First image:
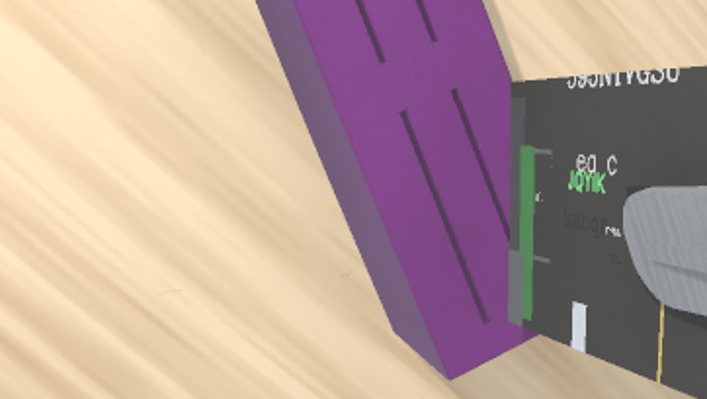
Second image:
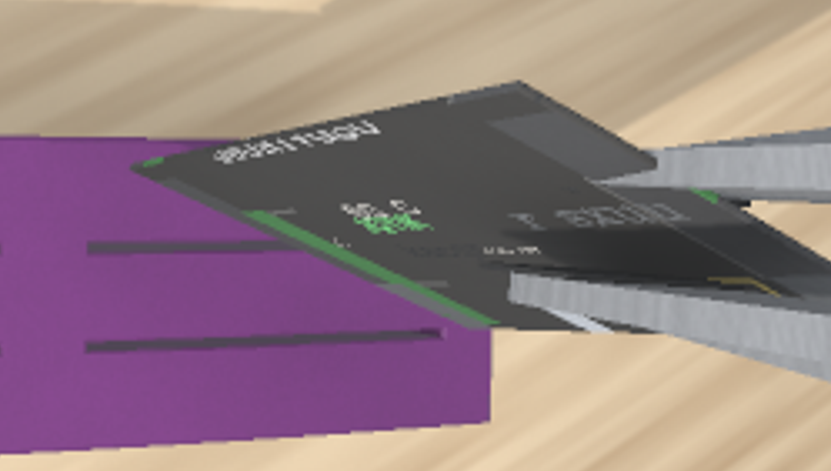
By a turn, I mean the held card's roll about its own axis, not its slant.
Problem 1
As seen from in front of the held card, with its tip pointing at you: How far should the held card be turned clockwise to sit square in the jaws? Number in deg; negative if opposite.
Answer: +19
